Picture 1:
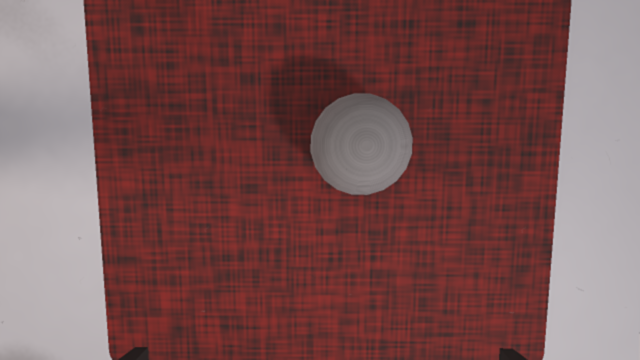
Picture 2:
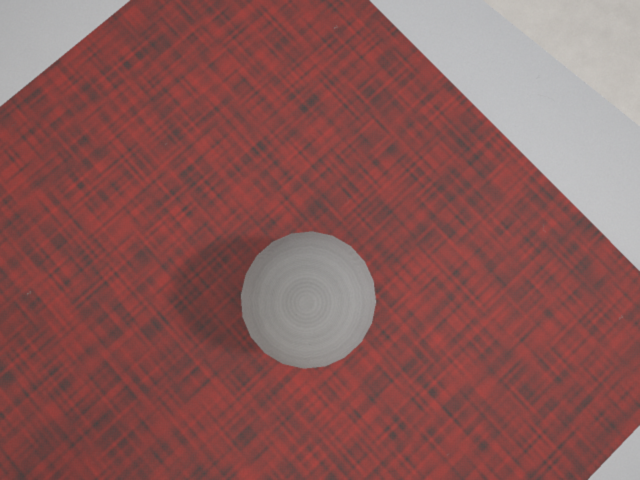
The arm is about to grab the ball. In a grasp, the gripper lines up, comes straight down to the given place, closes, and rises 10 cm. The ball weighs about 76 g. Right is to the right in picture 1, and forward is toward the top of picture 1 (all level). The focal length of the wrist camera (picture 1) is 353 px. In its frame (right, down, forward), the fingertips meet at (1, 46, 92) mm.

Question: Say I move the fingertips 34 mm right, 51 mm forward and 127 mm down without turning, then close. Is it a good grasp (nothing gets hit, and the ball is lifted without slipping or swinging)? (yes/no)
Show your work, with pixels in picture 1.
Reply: Open fingertips: (304, 147) and (456, 147)
Their height above the table: 39 mm
Way in: clear.
The fingers overlap it by 23 mm from their tips.
Width at the pads: 58 mm
Once gripped, the pads press on it about 10° from head-on.
Weight: about 76 g
Center of mass: (360, 144), 2 mm horizontally from the middle of where it's gripped
The pads can hold that.
Answer: yes

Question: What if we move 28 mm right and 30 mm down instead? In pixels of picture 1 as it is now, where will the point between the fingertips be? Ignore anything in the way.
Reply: (403, 303)
